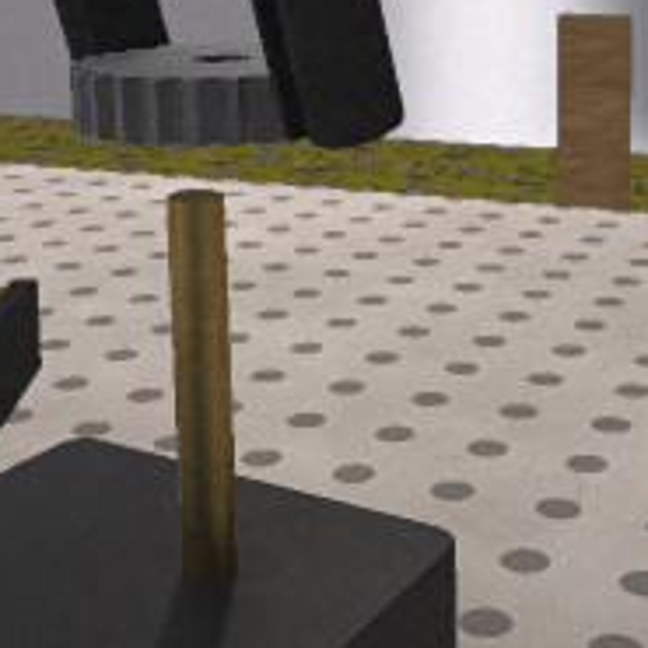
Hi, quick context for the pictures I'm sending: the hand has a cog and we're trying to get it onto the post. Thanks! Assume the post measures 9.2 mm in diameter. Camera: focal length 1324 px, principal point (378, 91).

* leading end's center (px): (223, 119)
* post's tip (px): (195, 195)
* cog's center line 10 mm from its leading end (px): (221, 61)
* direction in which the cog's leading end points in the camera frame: [0.02, 0.99, 0.15]
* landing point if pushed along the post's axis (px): (225, 169)
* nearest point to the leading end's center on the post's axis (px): (192, 141)
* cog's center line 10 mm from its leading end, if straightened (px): (221, 61)
